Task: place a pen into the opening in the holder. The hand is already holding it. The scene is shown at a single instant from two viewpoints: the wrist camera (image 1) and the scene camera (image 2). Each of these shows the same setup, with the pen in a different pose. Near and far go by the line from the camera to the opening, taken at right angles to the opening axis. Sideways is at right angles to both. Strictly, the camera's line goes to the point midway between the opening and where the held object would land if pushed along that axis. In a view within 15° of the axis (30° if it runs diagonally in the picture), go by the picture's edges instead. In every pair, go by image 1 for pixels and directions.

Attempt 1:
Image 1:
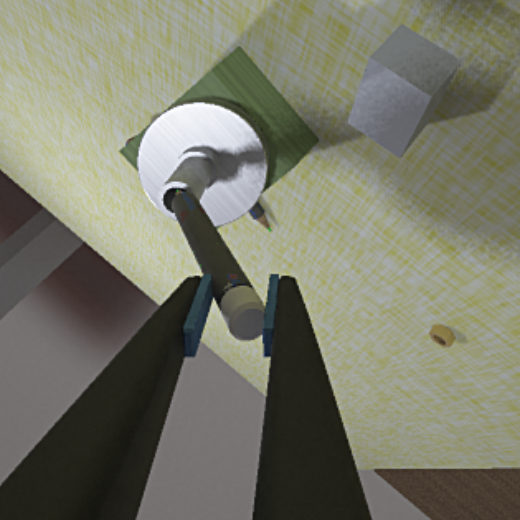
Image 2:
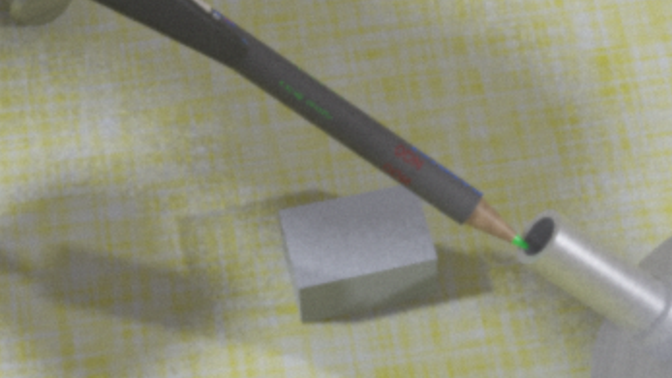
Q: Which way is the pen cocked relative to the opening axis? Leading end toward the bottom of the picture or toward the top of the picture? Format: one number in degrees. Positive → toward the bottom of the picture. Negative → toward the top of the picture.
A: +1.1
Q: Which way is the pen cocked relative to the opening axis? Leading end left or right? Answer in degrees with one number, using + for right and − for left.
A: -20.7
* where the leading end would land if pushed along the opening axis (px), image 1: (178, 191)

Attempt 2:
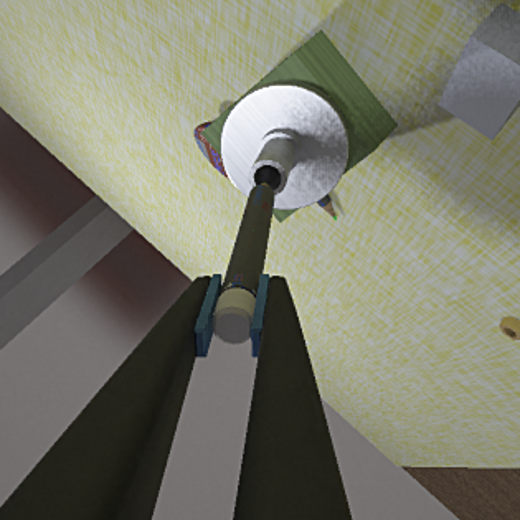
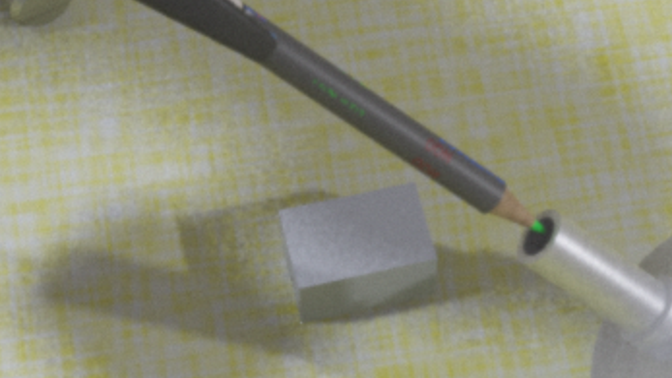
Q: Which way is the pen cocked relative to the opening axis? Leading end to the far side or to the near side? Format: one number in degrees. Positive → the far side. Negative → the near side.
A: +1.7
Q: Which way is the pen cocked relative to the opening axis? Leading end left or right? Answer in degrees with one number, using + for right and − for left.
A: -3.4
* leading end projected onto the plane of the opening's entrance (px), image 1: (265, 182)
